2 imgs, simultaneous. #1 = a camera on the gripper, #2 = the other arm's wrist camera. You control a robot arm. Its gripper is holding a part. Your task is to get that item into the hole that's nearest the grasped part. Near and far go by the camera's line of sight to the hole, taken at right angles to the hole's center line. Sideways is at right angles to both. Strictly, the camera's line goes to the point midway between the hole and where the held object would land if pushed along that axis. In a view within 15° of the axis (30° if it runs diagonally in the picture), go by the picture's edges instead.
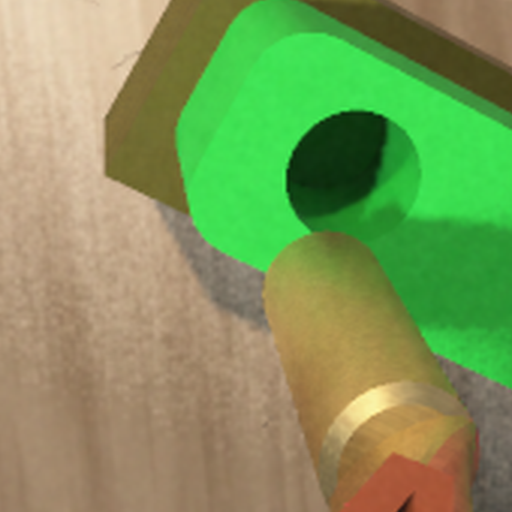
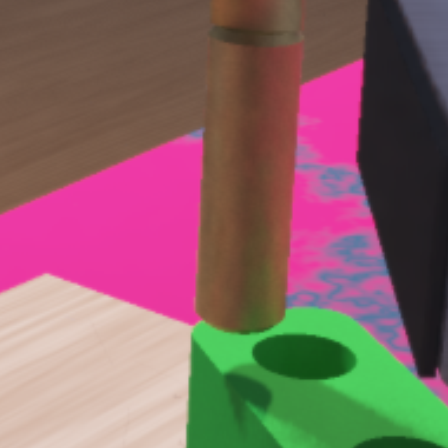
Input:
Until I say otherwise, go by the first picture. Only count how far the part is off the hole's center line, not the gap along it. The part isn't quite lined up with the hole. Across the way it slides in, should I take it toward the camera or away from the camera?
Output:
toward
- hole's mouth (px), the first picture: x=354, y=177
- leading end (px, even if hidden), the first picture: x=321, y=286
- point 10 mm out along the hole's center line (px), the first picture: x=370, y=202
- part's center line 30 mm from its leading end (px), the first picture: x=374, y=404
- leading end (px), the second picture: x=239, y=318
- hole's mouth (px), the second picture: x=304, y=356
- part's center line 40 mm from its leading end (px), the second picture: x=255, y=39
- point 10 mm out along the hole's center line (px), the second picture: x=308, y=290
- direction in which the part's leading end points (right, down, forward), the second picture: [-0.03, 0.97, 0.25]
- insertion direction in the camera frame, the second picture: [-0.03, 0.97, 0.25]
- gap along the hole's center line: 7.1 mm
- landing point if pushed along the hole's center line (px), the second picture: x=236, y=365
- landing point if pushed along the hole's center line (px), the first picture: x=312, y=265
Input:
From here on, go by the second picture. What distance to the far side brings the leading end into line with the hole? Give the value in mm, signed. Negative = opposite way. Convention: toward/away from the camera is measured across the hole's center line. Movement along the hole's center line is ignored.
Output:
4.9
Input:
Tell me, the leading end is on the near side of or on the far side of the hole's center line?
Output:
near side
